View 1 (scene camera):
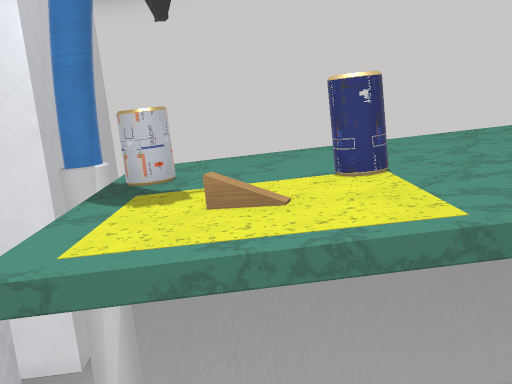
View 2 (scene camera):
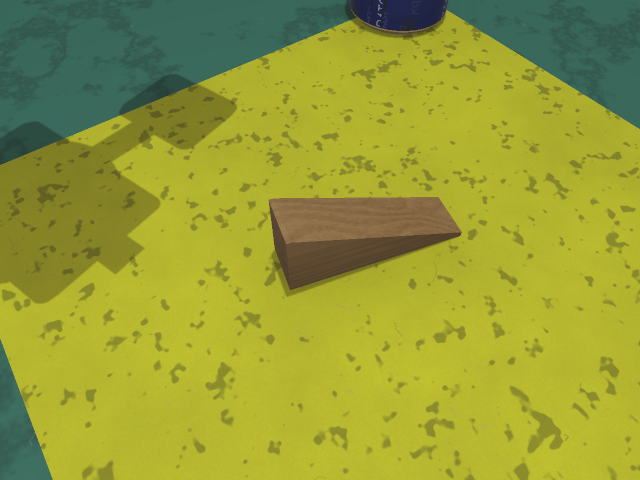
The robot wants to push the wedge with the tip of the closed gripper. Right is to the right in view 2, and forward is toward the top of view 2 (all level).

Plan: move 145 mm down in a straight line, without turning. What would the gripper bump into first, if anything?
Nothing
